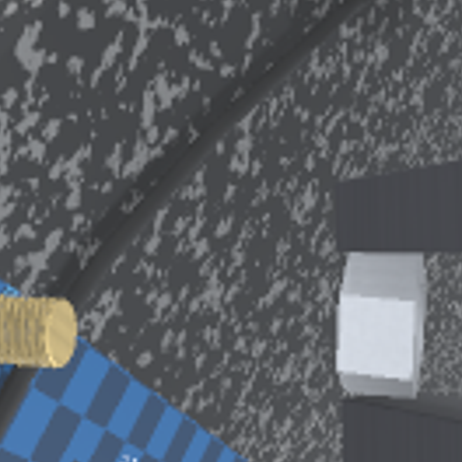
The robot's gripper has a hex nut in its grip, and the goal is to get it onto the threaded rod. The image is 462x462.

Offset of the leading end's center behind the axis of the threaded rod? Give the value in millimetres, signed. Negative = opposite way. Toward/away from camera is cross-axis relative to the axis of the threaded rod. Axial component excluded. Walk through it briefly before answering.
Leading end at (346, 320), threaded rod at (63, 333)
Gap along the axis ≈ 29.7 mm
Pushed straight on, it lands at (78, 304)
Its miss has a component of 13.8 px away from the viewer
Scale that way ≈ 3.64 px/mm
Offset = 13.8 / 3.64 = 3.8 mm
Final answer: +3.8
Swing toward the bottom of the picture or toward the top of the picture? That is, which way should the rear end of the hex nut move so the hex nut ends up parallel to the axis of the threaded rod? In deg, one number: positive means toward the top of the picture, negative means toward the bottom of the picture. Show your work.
Leading end at (346, 320)
10 mm back along its center line: (454, 331)
If it were straight, that would be at (454, 326)
The difference has a component of 4.6 px toward the bottom of the picture
At about 10.43 px/mm, that's 4.6 / 10.43 = 0.4 mm
Its rear end leans asin(0.4 / 10) = 2° that way, so its leading end points toward the top of the picture
Final answer: +2
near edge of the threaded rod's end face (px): (48, 333)
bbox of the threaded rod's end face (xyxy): [48, 299, 77, 368]
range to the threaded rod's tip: 11.3 cm
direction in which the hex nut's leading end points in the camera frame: [-0.89, -0.05, 0.45]
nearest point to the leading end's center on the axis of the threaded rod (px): (339, 354)
